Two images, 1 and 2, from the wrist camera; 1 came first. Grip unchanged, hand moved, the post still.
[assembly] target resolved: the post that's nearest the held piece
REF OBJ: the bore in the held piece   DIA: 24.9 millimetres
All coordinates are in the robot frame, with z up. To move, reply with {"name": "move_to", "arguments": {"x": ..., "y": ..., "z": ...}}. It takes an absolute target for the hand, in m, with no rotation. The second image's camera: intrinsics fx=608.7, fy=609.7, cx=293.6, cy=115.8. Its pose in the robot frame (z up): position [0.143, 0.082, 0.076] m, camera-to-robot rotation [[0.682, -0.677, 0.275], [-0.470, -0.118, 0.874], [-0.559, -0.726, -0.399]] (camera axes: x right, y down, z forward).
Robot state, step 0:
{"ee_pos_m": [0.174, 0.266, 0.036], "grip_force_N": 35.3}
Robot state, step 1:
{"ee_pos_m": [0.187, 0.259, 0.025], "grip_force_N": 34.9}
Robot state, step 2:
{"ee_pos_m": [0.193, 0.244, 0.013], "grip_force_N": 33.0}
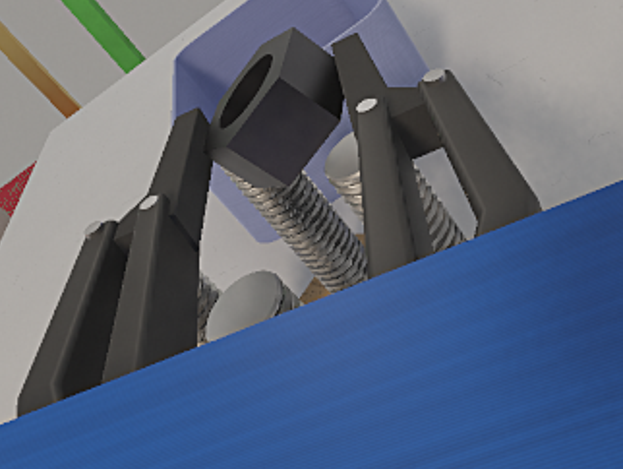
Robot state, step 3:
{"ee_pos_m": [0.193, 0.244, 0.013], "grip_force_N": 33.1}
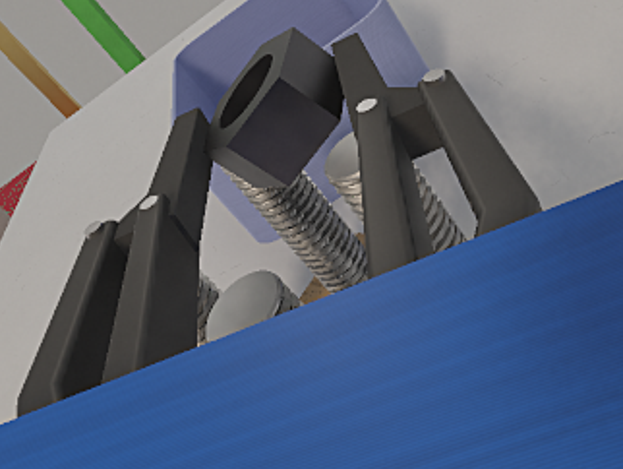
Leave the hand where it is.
{"name": "move_to", "arguments": {"x": 0.193, "y": 0.244, "z": 0.013}}

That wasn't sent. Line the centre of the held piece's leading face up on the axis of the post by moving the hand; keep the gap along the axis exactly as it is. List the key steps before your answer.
Now at [0.193, 0.244, 0.013]
Move by [0.007, -0.008, 0.000]
x: 0.193 + 0.007 = 0.200
y: 0.244 - 0.008 = 0.236
z: 0.013 + 0.000 = 0.013
Answer: {"name": "move_to", "arguments": {"x": 0.200, "y": 0.236, "z": 0.013}}

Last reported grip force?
33.1 N
